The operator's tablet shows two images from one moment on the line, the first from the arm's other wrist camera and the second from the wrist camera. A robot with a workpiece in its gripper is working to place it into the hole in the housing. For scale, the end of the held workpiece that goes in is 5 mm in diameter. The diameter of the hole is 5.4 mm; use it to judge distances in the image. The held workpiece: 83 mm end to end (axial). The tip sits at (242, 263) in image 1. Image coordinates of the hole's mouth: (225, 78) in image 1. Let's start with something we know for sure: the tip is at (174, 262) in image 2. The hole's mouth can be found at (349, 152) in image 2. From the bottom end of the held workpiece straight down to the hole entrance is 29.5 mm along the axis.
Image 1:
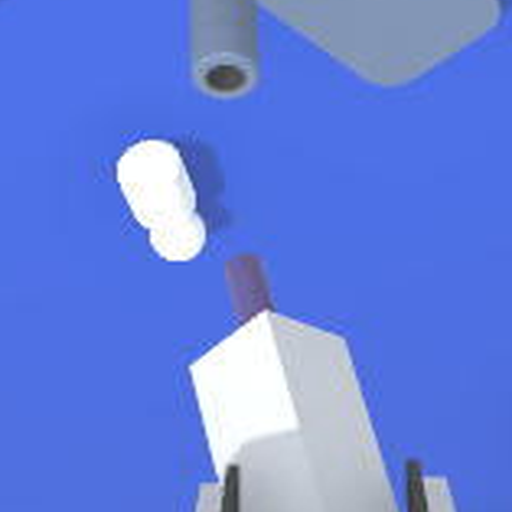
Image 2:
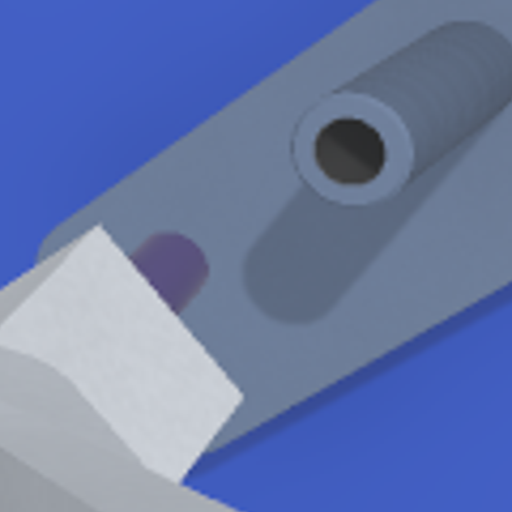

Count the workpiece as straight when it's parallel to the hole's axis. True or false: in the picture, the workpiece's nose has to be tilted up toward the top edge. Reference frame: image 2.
False
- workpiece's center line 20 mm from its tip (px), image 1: (279, 393)
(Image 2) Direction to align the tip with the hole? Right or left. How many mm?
2.2 mm right
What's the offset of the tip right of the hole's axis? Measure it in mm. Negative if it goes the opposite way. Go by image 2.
-2.2
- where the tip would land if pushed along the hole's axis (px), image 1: (236, 88)
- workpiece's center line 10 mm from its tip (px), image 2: (113, 331)
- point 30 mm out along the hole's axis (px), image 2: (205, 251)
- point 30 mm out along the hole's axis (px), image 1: (231, 258)
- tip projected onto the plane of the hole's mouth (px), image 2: (318, 164)
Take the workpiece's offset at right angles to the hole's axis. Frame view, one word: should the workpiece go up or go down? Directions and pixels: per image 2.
up
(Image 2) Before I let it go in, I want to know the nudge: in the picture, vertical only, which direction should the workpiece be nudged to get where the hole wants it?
Up
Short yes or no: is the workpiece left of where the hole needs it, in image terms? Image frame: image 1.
No
